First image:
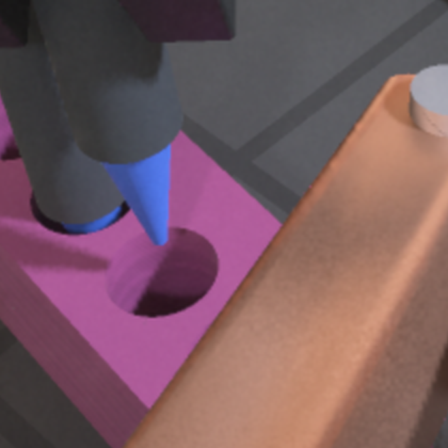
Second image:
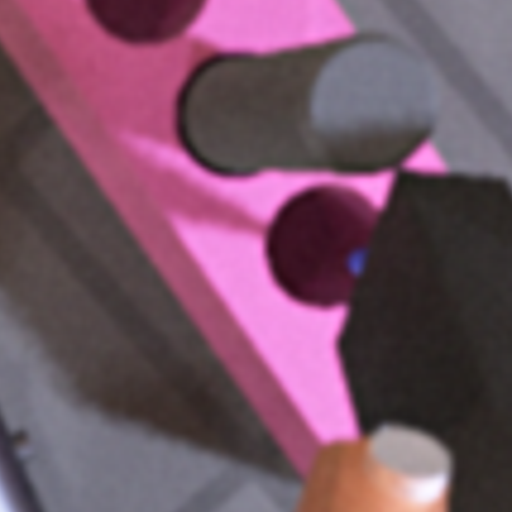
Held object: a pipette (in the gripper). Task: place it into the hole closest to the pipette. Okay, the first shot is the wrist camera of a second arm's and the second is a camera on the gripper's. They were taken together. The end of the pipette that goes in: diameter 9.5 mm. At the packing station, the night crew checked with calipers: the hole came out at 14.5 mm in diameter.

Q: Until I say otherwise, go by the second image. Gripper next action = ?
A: It's lined up and straight, so slide it straight in.
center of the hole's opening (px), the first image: [161, 271]
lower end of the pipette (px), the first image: [159, 239]
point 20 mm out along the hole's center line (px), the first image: [133, 166]
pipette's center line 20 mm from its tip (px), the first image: [129, 129]
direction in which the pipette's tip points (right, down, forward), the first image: [0.03, 0.72, 0.69]
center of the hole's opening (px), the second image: [326, 246]
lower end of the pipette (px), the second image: [358, 261]
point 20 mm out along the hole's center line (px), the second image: [391, 258]
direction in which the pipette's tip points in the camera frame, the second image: [-0.04, -0.12, 0.99]
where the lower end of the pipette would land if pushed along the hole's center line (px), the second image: [335, 256]
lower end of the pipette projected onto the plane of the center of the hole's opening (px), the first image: [169, 277]
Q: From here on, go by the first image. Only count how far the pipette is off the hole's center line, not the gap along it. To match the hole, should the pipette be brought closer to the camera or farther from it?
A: Farther
